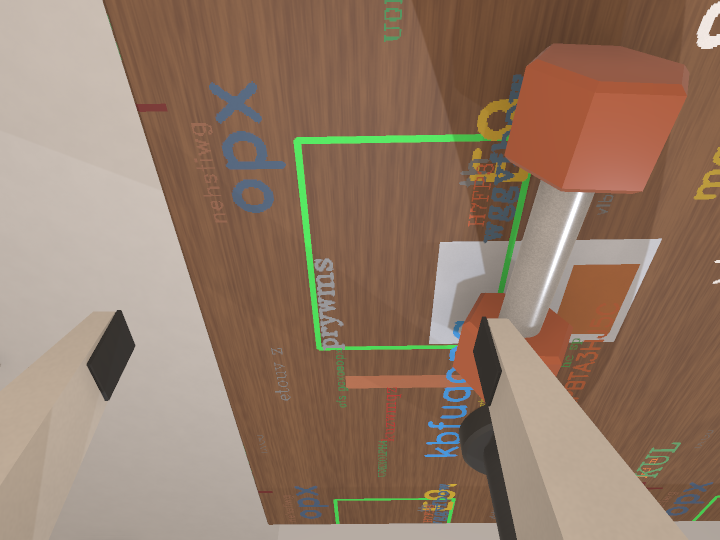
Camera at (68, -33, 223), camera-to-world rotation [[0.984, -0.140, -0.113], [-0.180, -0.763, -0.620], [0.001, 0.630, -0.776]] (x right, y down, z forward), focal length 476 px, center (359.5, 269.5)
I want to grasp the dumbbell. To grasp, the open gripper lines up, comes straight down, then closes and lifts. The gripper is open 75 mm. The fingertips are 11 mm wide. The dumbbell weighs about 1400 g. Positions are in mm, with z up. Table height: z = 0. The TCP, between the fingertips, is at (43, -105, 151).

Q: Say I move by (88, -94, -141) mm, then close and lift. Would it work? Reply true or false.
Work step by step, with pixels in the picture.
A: Open fingertips: (458, 238) and (595, 241)
Their height above the table: 11 mm
Way in: clear.
The fingers overlap it by 30 mm from their tips.
Width at the pads: 22 mm
Once gripped, the pads press on it about 15° from head-on.
Weight: about 1400 g
Center of mass: (543, 253), 4 mm horizontally from the middle of where it's gripped
The pads can hold that.
Answer: true
